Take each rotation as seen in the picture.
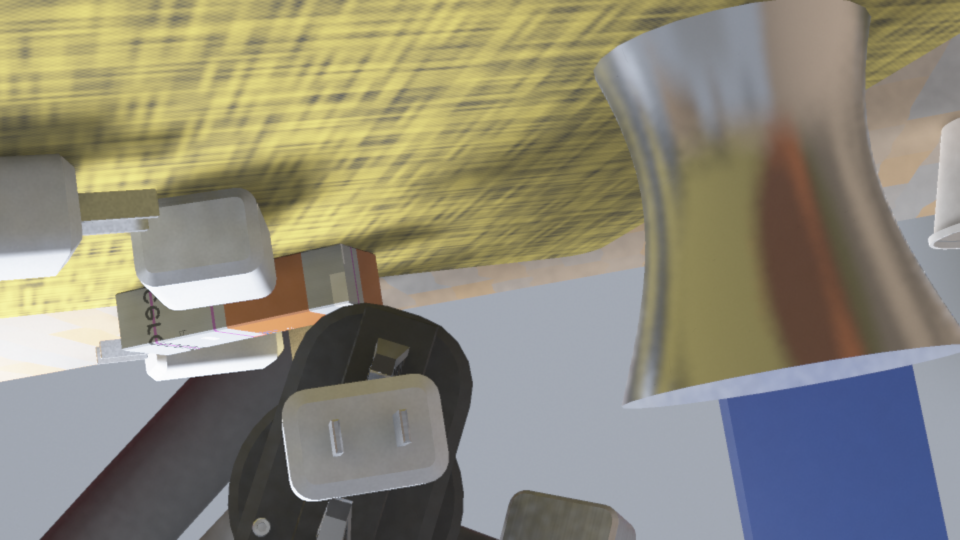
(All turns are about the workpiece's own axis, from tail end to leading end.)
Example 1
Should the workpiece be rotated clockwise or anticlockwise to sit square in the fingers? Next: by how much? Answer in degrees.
clockwise, 26°
